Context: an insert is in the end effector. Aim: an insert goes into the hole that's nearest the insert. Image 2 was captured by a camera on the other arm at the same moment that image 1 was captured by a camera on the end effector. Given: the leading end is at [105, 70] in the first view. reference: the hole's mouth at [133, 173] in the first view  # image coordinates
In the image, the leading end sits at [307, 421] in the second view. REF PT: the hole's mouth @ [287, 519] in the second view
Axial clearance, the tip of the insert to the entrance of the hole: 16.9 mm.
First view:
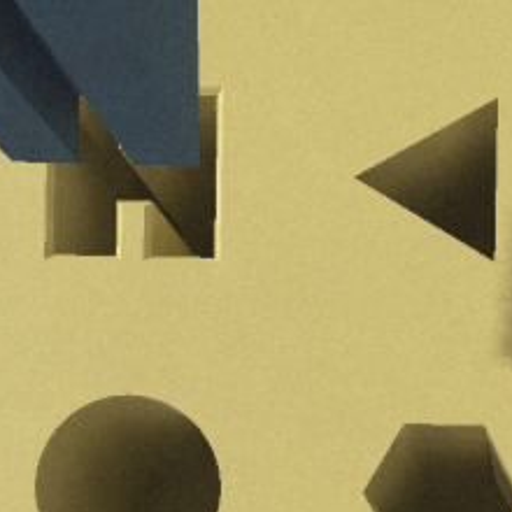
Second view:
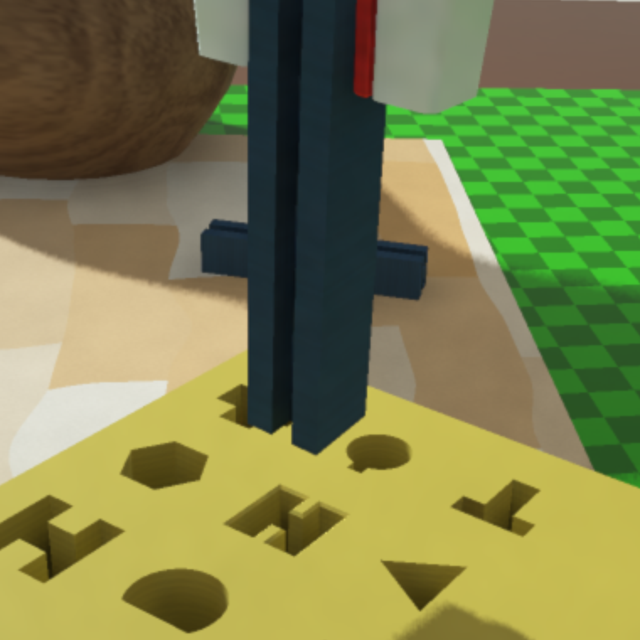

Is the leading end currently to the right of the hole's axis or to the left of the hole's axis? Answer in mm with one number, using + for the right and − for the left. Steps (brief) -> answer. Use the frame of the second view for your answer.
Leading end at [307, 421], hole at [287, 519]
Gap along the axis ≈ 16.9 mm
Pushed straight in, it lands at [305, 527]
Its miss has a component of 18.0 px to the right
Scale that way ≈ 7.36 px/mm
Offset = 18.0 / 7.36 = 2.4 mm
Final answer: +2.4

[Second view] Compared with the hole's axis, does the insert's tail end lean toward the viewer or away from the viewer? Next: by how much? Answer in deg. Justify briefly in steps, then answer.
If it were straight, the insert would be seen about 59° from end-on
It's seen about 53° from end-on
Its tail end leans 59 - 53 = 6° toward the viewer, so its leading end points away from the viewer
Final answer: 6° toward

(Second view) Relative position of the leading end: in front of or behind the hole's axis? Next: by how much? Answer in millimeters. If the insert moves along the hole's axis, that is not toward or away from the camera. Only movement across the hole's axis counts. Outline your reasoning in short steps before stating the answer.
The second view: leading end at [307, 421], hole at [287, 519]
The first view: leading end at [105, 70], hole at [133, 173]
Let g be the gap along the axis, d the offset away from the second view's camera, and s the offset to the right in the second view
s ≈ 2.5 mm
In the second view it looks 12.7 mm out along the axis: 0.82 g + 0.58 d = 12.7
In the first view it looks 5.2 mm out along the axis: 0.42 g + 0.91 d - 0.02 s = 5.2
Solving: g = 16.9 mm, d = -2.0 mm
Final answer: 2.0 mm in front

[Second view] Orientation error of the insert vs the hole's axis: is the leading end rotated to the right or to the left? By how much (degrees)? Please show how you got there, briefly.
Leading end at [307, 421]
50 mm back along its center line: [320, 48]
If it were straight, that would be at [314, 33]
The difference has a component of 6.0 px to the right
At about 9.25 px/mm, that's 6.0 / 9.25 = 0.6 mm
Its tail end leans asin(0.6 / 50) = 1° that way, so its leading end points to the left
Final answer: 1° left
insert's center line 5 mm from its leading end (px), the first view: [85, 38]
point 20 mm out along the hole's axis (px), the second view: [288, 392]
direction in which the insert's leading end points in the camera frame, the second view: [-0.11, 0.80, 0.58]
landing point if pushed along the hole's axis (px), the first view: [178, 175]

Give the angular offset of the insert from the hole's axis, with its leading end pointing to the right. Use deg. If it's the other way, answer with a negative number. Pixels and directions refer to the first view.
-4
